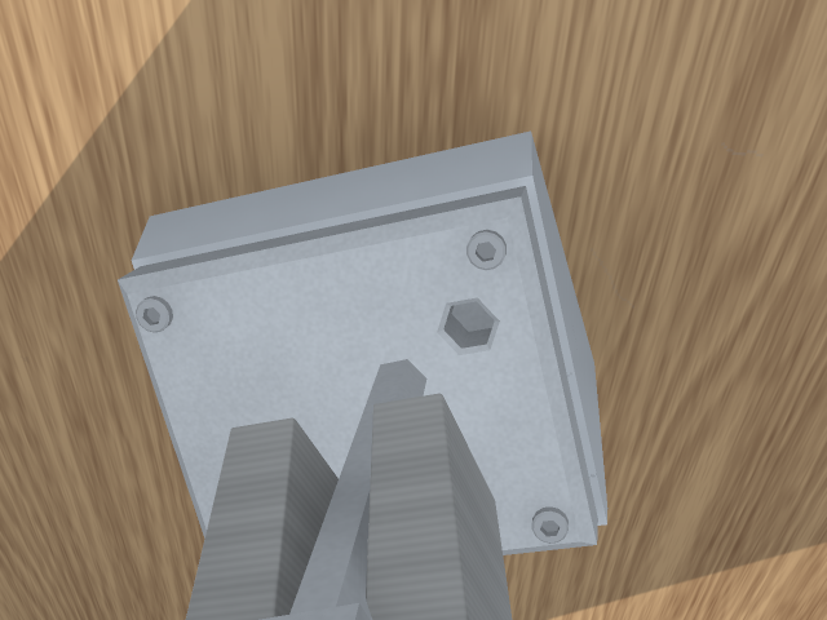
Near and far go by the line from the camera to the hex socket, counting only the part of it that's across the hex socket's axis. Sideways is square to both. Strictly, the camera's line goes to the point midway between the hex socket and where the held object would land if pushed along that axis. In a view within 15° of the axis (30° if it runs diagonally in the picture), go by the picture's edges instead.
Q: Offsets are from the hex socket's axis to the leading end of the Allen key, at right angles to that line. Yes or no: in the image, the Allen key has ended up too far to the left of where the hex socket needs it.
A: Yes
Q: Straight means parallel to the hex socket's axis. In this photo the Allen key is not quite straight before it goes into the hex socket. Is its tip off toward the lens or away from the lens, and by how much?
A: Away from the lens, 4.0°
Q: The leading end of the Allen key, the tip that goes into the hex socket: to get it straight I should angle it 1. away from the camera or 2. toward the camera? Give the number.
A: 2
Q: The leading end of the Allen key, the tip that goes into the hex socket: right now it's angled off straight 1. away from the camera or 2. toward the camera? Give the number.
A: 1
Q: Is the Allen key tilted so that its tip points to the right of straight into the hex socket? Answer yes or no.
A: no
